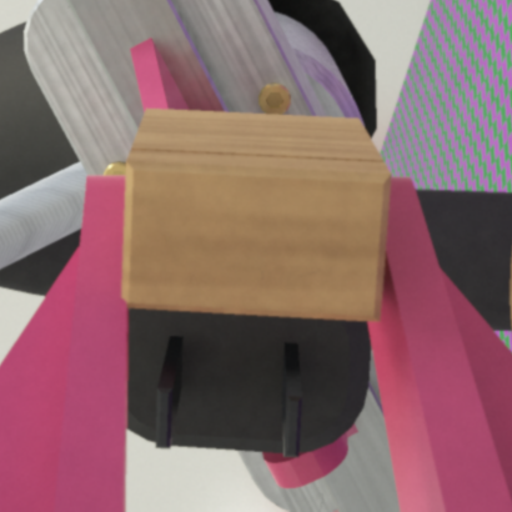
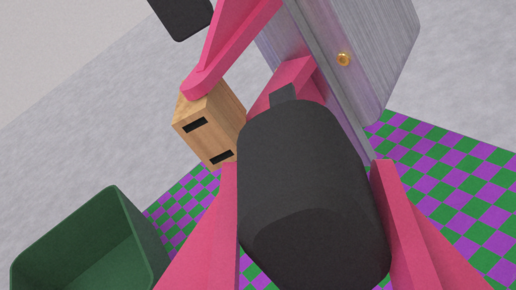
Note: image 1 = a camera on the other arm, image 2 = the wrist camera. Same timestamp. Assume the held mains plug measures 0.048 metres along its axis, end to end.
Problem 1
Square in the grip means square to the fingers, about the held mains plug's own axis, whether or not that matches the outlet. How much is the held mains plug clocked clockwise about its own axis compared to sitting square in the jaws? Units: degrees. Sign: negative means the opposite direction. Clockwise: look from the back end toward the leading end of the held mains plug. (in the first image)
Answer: -30
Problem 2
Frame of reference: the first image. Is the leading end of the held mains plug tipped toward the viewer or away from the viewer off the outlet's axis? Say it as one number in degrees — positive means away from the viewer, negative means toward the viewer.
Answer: -2
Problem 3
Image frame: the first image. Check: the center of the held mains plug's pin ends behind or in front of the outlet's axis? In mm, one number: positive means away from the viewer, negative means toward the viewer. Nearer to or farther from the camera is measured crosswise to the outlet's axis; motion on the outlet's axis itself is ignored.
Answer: 26.2
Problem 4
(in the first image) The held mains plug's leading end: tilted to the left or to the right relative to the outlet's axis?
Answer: left
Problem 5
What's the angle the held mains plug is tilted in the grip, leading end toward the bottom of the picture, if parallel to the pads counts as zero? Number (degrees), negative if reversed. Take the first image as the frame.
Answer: -2
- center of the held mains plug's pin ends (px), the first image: (228, 424)
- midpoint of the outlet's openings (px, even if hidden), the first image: (248, 173)
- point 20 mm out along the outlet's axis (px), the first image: (245, 133)
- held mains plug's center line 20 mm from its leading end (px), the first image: (233, 359)
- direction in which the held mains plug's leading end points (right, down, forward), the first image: [-0.09, 0.16, -0.98]
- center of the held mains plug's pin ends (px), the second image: (293, 108)
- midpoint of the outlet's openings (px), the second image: (208, 141)
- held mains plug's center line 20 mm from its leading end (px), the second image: (302, 159)
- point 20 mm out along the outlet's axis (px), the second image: (201, 191)
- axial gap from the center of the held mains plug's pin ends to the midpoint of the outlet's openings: 5.2 mm
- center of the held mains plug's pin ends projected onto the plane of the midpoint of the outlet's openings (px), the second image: (292, 97)
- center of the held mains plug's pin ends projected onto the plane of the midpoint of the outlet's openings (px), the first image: (228, 446)
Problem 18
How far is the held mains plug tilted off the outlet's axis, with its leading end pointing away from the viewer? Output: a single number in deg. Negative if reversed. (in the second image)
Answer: 0
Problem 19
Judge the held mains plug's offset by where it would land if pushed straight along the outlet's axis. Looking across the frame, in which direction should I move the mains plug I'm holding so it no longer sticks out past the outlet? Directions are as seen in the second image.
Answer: To the left.
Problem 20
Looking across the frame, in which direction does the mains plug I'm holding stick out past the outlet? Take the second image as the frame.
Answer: To the right.
